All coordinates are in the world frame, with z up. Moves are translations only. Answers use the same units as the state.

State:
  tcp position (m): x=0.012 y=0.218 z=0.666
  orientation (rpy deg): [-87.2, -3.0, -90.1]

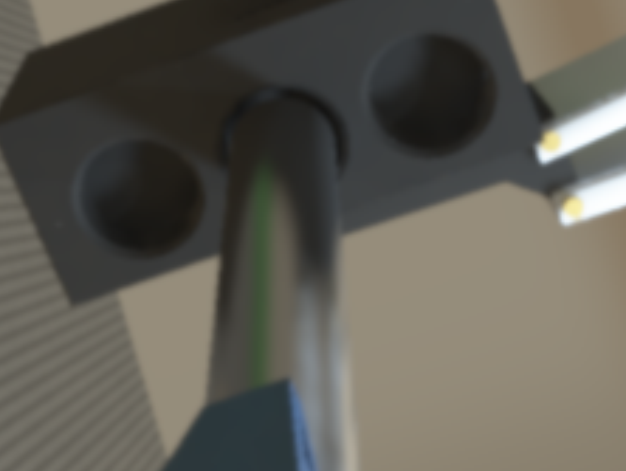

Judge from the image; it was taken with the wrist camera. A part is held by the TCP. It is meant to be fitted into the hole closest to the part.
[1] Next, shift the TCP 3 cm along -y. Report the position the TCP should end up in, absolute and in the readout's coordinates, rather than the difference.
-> x=0.012 y=0.188 z=0.666
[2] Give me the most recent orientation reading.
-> [-87.2, -3.0, -90.1]
